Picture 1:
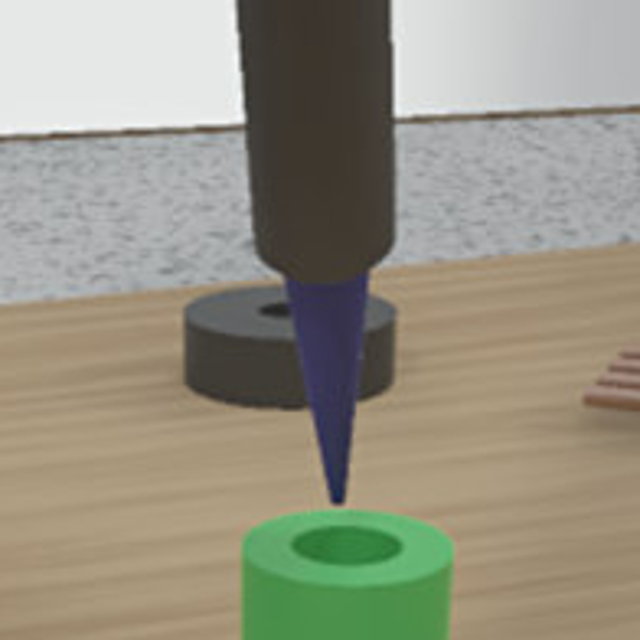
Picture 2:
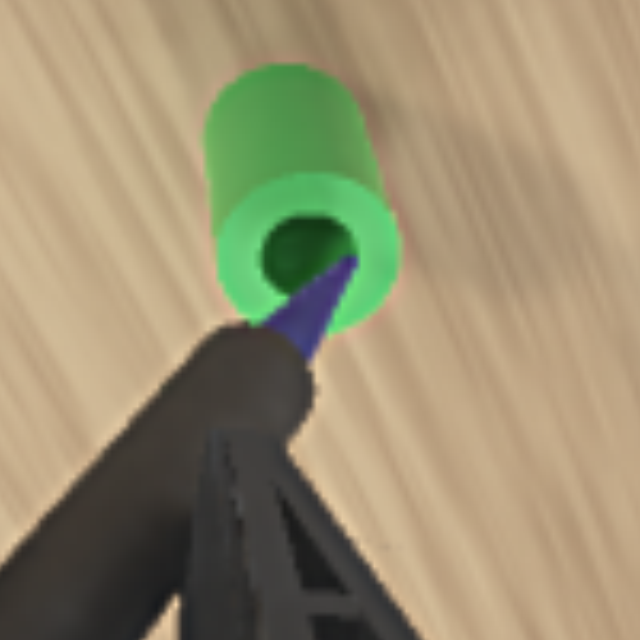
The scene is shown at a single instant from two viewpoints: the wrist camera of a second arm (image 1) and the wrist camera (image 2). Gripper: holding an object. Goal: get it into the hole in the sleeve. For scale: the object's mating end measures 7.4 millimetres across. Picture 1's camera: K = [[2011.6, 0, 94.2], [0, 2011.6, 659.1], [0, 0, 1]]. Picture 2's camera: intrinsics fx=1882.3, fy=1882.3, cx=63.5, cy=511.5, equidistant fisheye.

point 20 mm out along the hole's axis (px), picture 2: [329, 357]
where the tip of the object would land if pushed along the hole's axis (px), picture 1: [336, 529]
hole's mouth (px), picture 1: [347, 545]

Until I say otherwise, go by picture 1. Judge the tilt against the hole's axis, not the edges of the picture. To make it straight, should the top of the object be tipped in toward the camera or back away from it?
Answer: It should be tipped 24 degrees back away from the camera.
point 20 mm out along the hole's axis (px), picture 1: [354, 319]

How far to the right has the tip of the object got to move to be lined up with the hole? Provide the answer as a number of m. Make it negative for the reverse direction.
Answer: 0.0009
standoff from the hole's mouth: 0.0027 m

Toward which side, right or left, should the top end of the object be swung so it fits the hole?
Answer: right

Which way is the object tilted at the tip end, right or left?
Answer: Right
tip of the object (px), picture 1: [337, 500]

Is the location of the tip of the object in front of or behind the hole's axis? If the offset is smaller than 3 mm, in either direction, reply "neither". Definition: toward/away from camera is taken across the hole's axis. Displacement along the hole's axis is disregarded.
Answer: behind

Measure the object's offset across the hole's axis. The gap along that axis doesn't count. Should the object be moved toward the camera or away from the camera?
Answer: toward the camera
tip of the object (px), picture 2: [351, 260]
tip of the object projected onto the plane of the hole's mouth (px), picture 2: [348, 248]
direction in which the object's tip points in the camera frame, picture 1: [0.12, 0.67, 0.73]
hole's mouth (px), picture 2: [308, 257]
